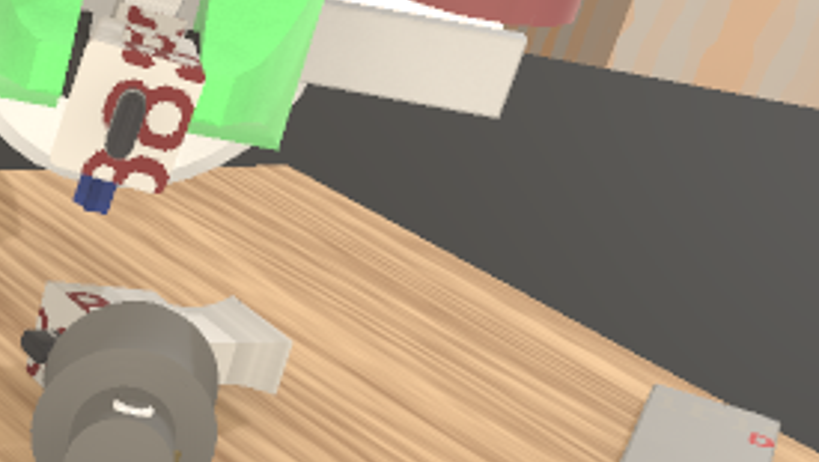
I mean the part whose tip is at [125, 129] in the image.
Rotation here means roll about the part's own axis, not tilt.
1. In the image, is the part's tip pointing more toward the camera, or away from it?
Toward
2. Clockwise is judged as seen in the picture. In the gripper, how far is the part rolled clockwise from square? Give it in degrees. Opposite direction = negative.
5
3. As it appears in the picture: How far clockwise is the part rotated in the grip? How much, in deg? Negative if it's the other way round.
5
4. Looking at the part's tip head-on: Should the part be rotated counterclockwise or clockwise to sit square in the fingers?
Counterclockwise
